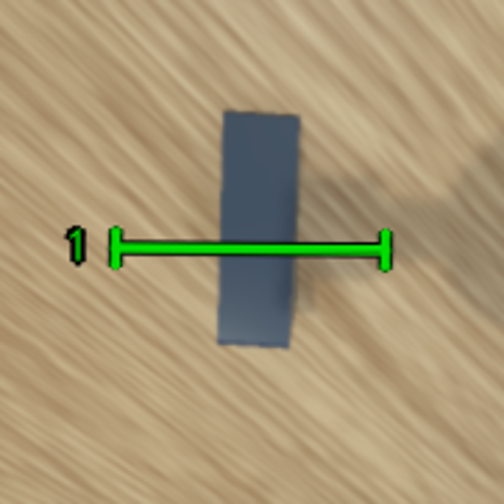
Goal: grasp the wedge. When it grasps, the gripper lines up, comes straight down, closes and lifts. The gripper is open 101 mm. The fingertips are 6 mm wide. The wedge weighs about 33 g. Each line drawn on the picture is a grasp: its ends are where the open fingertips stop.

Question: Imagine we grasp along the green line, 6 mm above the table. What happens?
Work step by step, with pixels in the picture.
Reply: Open fingertips: [115, 247] and [385, 250]
Way in: clear.
The fingers overlap it by 19 mm from their tips.
Width at the pads: 26 mm
Once gripped, the pads press on it head-on.
Weight: about 33 g
Center of mass: [259, 253], 1 mm horizontally from the middle of where it's gripped
The pads can hold that.
Answer: It's held firmly, and lifts cleanly.
